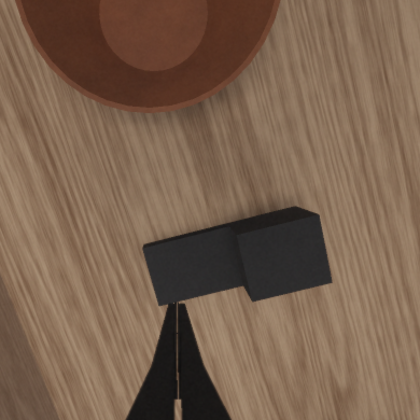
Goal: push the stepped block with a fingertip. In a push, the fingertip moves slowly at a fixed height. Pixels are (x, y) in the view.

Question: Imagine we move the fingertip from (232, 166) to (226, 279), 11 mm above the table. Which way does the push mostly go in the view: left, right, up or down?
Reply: down

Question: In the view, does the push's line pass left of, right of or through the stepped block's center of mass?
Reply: Left of it

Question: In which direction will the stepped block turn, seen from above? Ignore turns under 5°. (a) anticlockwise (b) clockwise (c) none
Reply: a
